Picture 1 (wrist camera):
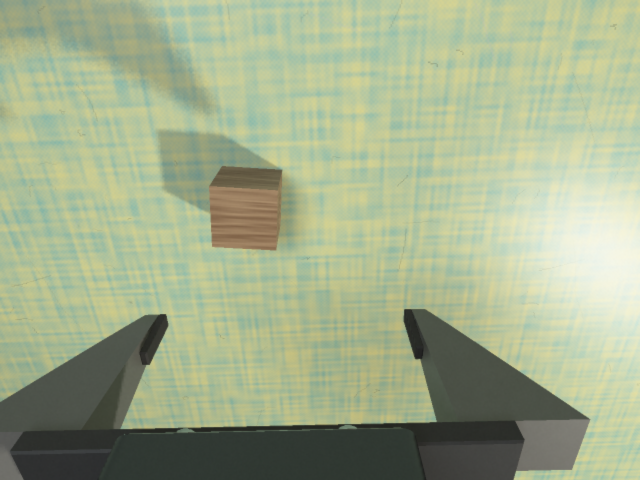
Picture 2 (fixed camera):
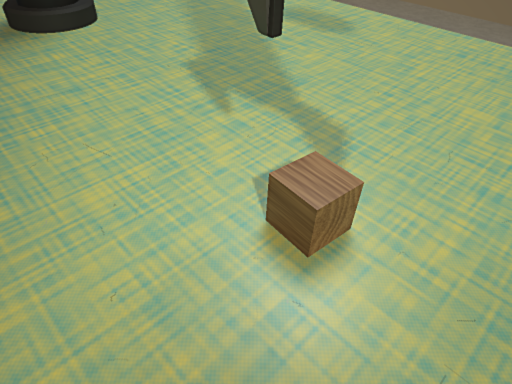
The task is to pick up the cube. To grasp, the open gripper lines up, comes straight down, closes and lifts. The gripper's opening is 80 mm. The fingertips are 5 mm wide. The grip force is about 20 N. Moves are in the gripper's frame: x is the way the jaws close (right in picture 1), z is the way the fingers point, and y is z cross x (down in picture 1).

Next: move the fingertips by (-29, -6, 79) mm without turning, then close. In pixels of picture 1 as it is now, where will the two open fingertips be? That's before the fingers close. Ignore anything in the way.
(156, 214) and (317, 210)

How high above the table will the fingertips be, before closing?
8 mm

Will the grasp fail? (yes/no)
no

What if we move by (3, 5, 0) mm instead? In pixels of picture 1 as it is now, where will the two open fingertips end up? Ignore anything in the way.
(178, 330) and (410, 325)

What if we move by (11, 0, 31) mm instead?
(217, 272) and (416, 268)
